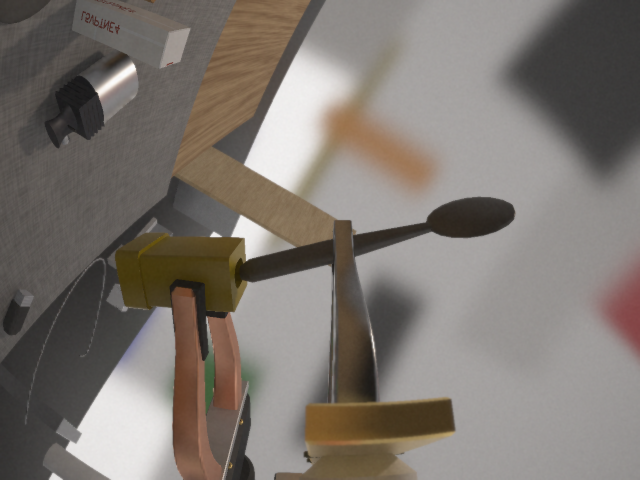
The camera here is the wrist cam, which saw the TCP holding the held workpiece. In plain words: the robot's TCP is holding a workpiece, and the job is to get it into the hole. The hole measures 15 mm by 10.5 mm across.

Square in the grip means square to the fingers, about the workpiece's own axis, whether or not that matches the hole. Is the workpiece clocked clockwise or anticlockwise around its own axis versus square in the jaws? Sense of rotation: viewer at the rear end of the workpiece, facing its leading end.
Clockwise
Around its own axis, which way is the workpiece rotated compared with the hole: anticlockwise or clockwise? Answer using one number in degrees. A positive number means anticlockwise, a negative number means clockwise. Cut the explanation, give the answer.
17
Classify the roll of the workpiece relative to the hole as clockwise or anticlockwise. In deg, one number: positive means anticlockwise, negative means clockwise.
17
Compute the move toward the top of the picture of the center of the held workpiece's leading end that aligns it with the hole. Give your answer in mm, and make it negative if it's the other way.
0.0
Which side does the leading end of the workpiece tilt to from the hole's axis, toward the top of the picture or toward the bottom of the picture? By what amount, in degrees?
Down, 14°
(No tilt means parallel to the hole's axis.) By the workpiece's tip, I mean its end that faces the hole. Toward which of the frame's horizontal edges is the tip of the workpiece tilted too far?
Toward the bottom edge
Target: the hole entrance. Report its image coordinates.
(239, 272)
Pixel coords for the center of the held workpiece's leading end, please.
(241, 272)
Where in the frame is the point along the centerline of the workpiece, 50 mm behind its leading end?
(365, 242)
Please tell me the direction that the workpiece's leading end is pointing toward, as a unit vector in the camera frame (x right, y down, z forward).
[-0.97, 0.24, 0.00]
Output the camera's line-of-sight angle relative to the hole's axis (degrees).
76°
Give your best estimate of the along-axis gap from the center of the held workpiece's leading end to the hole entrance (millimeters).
0.8 mm
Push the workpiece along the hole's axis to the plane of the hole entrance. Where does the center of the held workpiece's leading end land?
(239, 272)
